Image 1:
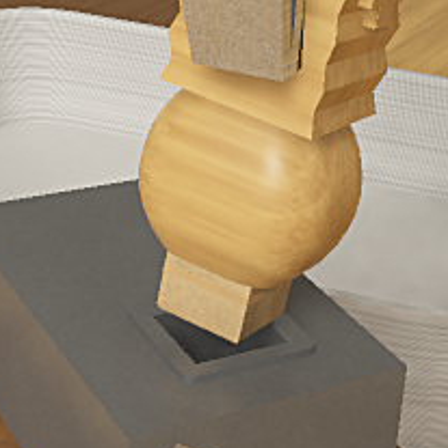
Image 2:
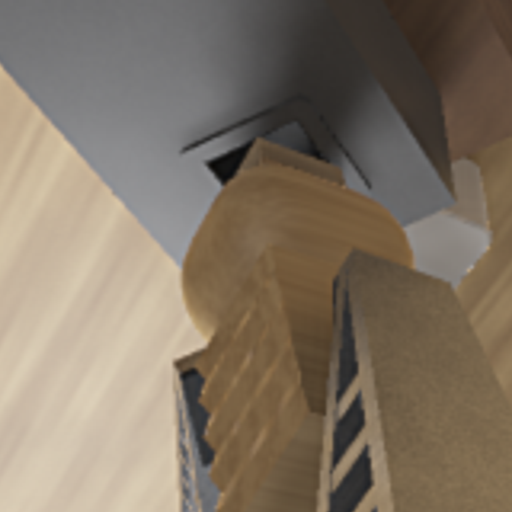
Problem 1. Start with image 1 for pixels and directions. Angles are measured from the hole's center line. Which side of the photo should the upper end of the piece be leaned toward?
The left.
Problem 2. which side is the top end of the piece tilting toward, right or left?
right
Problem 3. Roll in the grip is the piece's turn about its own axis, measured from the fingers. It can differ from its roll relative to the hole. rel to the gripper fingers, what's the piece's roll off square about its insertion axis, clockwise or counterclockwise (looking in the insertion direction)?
clockwise
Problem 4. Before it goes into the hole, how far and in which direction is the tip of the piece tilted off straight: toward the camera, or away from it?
4° toward the camera
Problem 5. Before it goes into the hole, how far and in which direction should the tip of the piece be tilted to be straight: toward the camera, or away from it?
4° away from the camera
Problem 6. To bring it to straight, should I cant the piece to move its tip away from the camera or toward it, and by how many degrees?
Tip away from the camera, 4°
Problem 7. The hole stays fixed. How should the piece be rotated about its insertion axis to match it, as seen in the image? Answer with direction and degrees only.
clockwise 32 degrees
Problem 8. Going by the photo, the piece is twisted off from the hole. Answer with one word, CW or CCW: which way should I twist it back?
CW
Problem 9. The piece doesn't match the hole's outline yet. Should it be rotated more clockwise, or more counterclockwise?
It should be rotated more clockwise.
